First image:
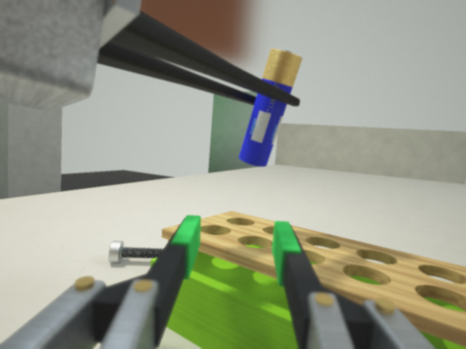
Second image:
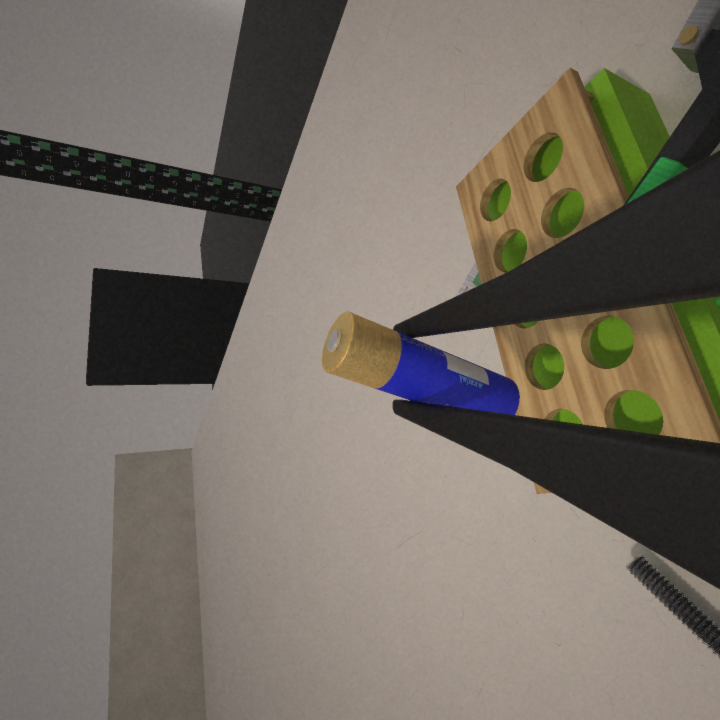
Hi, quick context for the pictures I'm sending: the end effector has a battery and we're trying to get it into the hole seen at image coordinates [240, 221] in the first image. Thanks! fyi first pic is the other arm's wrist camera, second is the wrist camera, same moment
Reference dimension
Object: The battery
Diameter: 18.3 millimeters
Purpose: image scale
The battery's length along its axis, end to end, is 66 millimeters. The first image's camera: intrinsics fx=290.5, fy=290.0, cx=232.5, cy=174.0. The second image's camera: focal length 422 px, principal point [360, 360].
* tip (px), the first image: [252, 161]
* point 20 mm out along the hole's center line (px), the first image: [243, 193]
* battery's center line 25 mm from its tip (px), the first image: [264, 122]
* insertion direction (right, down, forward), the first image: [-0.08, 0.99, 0.11]
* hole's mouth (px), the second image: [562, 433]
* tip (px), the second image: [498, 402]
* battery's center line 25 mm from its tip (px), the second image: [444, 382]
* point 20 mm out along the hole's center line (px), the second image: [529, 436]
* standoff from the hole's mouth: 43 mm
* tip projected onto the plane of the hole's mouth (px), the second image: [577, 398]
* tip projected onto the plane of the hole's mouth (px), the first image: [246, 228]
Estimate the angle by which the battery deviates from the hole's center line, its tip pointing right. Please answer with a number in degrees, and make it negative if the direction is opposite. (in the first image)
-12
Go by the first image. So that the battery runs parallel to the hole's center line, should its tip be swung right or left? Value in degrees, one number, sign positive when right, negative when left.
12
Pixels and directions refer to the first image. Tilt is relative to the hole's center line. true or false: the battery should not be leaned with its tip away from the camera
true
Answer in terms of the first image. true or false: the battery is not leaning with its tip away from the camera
false
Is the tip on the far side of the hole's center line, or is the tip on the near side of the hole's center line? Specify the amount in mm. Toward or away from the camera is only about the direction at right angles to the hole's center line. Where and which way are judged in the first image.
15 mm to the near side
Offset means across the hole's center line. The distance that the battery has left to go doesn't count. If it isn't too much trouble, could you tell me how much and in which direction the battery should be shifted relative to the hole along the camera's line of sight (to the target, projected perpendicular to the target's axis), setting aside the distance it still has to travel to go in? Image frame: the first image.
15 mm away from the camera
